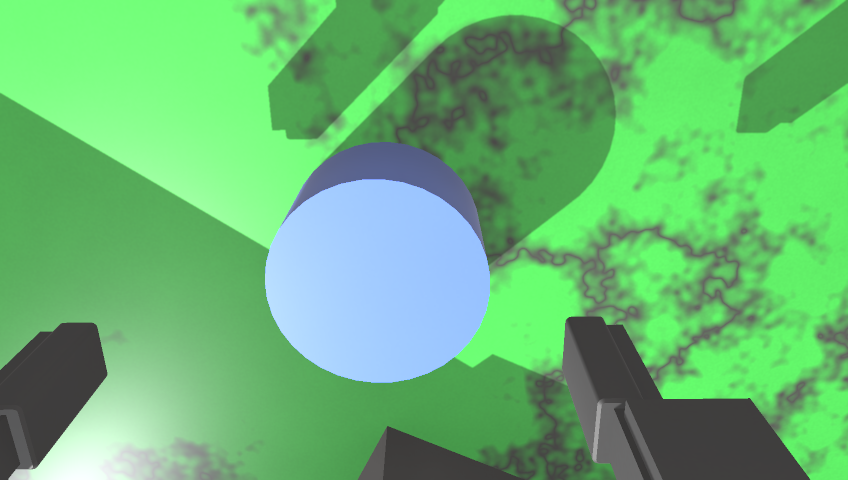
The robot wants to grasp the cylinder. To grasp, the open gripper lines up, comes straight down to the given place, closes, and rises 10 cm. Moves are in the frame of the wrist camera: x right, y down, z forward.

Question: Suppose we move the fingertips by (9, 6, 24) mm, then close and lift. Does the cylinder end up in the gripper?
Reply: No.

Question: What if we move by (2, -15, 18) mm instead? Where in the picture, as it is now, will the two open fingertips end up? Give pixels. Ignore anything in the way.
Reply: (153, 267) and (557, 262)

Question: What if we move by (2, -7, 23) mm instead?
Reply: (160, 303) and (551, 298)

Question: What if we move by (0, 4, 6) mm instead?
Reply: (118, 363) and (556, 358)

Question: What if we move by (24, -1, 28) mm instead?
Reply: (261, 327) and (640, 322)

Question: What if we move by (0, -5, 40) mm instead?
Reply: (178, 305) and (530, 301)
